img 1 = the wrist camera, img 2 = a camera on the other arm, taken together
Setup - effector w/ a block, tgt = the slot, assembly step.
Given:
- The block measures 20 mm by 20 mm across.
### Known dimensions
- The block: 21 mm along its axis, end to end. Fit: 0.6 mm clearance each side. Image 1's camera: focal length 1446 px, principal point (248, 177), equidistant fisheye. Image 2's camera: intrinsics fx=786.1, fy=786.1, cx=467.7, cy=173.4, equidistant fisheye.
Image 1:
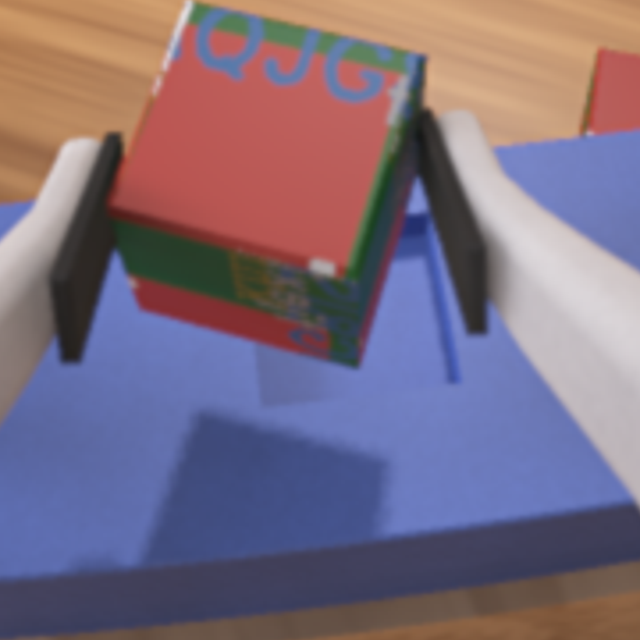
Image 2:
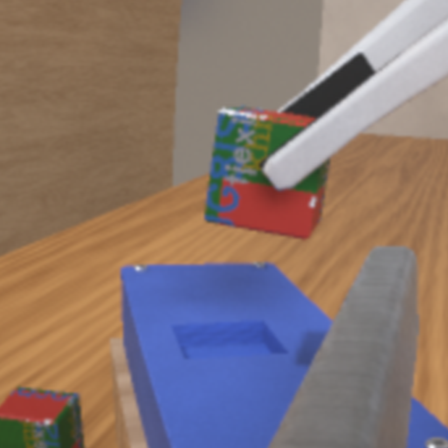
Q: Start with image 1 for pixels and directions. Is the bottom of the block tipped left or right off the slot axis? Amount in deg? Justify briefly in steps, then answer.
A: Bottom at (282, 241)
20 mm back along its center line: (269, 135)
If it were straight, that would be at (273, 112)
The difference has a component of 4.4 px left
At about 12.96 px/mm, that's 4.4 / 12.96 = 0.3 mm
Its tail end leans asin(0.3 / 20) = 1° that way, so its bottom points right
Answer: 1 degree right

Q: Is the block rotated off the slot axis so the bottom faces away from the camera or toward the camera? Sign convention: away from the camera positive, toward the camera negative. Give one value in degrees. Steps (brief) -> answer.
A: If it were straight, the block would be seen about 30° from end-on
It's seen about 24° from end-on
Its tail end leans 30 - 24 = 6° toward the camera, so its bottom points away from the camera
Answer: +6

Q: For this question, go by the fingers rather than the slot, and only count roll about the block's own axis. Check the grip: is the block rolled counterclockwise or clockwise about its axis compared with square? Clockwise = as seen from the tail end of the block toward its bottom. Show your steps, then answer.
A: Across its bottom, its midline runs from (183, 215) to (383, 268)
Square in the fingers, that would run from (178, 249) to (386, 233)
So it's rolled about 20° clockwise
Answer: clockwise

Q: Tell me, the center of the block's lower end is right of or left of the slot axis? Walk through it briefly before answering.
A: Bottom at (282, 241), slot at (348, 306)
Gap along the axis ≈ 26.1 mm
Pushed straight in, it lands at (290, 365)
Its miss has a component of 59.2 px left
Scale that way ≈ 9.43 px/mm
Offset = 59.2 / 9.43 = 6.3 mm
Answer: left

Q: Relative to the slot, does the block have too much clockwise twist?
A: Yes.

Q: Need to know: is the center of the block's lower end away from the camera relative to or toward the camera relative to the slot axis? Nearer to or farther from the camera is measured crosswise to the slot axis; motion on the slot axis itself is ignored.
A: toward
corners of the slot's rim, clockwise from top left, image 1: (240, 233), (429, 211), (462, 382), (261, 408)
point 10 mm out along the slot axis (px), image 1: (349, 260)
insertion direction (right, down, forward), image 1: [0.05, 0.54, 0.84]
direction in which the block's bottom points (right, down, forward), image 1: [0.07, 0.45, 0.89]
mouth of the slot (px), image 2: (226, 338)
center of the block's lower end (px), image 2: (265, 222)
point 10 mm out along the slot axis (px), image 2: (226, 292)
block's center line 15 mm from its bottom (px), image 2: (276, 146)
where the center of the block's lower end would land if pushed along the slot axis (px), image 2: (263, 348)
